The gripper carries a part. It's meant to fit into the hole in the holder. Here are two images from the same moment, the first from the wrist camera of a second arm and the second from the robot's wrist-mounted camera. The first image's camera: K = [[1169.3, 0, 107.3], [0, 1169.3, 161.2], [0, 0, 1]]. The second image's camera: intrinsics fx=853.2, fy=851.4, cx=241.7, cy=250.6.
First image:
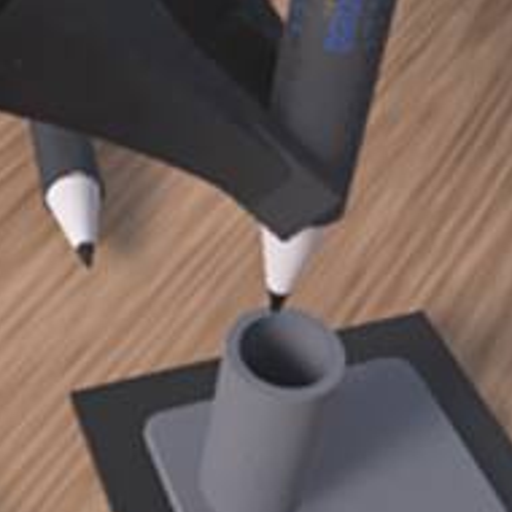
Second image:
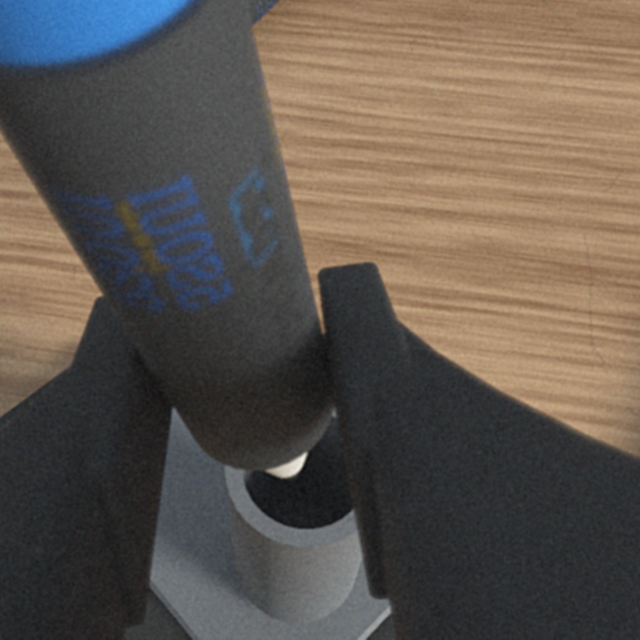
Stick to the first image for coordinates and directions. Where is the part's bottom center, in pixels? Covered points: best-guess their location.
(274, 311)

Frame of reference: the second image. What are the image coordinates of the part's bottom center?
(291, 474)

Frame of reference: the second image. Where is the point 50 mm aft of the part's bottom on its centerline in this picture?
(203, 263)

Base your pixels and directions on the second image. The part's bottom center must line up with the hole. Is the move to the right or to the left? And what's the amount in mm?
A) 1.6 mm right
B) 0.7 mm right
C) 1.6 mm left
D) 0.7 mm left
A

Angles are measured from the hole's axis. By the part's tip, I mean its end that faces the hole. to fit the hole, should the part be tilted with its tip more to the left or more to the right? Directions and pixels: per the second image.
left

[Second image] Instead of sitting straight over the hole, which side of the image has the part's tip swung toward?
Right

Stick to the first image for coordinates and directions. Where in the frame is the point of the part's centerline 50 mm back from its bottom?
(328, 65)

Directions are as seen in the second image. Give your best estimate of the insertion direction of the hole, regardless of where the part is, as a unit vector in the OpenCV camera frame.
[0.02, 0.59, 0.81]

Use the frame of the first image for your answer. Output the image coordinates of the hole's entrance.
(285, 351)

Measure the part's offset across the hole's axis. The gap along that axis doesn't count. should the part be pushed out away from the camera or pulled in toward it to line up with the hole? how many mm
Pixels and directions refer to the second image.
pushed out away from the camera, 4.0 mm

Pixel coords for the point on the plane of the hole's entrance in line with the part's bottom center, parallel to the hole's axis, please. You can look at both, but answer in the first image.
(268, 335)

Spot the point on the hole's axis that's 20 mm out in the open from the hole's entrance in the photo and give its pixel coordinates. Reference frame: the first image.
(304, 276)

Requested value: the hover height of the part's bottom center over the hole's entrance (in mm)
6.8 mm

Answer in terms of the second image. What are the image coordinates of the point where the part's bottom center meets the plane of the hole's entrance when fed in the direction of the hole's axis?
(290, 493)

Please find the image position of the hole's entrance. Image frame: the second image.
(304, 466)

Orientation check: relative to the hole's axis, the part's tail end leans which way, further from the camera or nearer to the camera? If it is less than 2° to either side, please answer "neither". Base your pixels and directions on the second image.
nearer

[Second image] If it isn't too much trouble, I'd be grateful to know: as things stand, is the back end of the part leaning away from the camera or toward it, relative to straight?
Toward

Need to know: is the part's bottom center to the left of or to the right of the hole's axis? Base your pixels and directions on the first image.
left

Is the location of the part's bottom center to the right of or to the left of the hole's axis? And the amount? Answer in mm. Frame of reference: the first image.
left, 3.5 mm

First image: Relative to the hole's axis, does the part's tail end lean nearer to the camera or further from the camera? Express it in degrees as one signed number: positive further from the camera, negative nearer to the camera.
+9

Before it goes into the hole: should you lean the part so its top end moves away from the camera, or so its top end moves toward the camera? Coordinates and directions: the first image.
toward
